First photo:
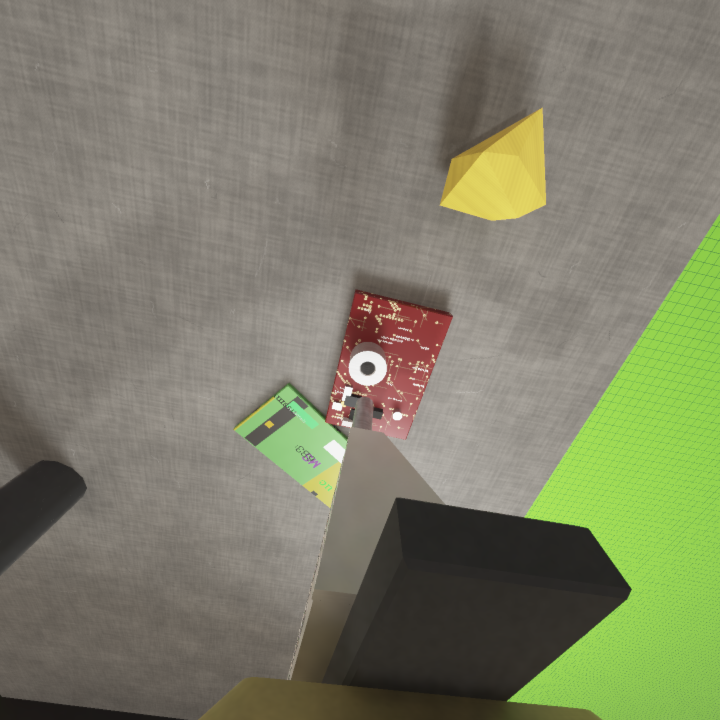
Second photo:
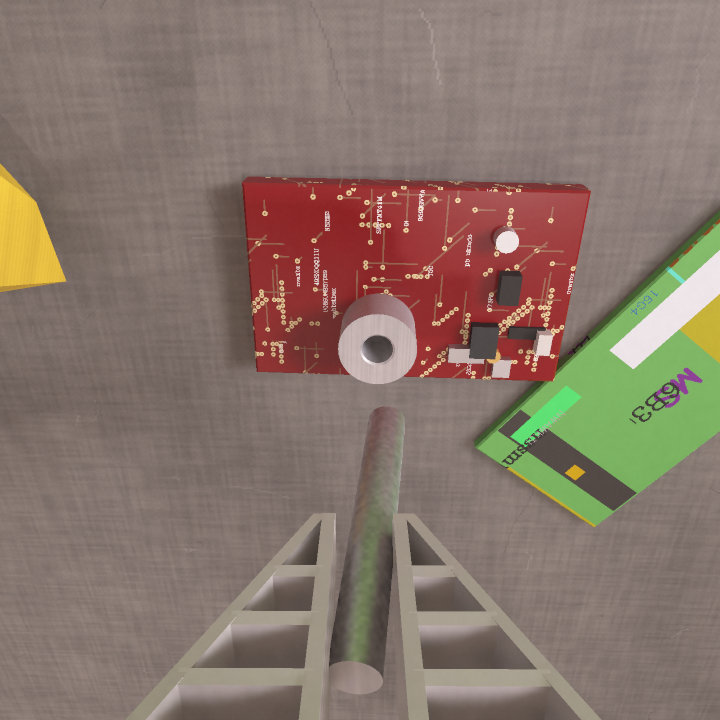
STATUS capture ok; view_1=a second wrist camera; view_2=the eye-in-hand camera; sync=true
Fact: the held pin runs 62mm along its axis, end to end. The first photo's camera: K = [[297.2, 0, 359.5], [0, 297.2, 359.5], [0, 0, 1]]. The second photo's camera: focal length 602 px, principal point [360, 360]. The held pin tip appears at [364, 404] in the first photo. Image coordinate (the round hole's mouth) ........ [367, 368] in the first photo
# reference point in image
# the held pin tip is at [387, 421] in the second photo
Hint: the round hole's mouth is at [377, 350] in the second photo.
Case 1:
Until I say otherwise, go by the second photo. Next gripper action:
Swing the held pin's back end 4 deg right and 4 deg towards the camera, pivoting on its tip. Shift the held pin 3 mm left and 1 mm towards the camera. Then slide it straight in.
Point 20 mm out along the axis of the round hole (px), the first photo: [367, 385]
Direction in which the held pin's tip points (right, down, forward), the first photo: [0.08, -0.33, 0.94]
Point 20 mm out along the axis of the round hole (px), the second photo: [376, 386]
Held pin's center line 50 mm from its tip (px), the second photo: [362, 609]
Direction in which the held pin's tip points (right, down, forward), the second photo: [0.12, -0.53, 0.84]
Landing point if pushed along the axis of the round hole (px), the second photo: [387, 352]
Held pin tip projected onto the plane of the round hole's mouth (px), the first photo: [365, 372]
